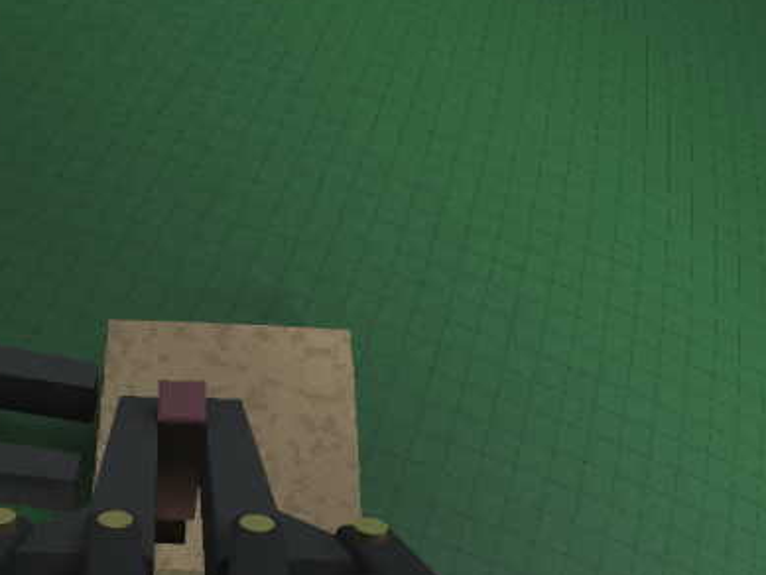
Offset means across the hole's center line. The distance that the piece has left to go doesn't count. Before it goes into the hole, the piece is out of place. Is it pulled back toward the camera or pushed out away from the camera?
Pushed out
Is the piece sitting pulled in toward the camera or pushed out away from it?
Pushed out away from the camera, 2.0 mm.
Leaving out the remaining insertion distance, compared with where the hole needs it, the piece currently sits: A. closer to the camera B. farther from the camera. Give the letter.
B
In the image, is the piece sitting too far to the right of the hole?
Yes
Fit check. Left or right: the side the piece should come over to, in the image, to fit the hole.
Left
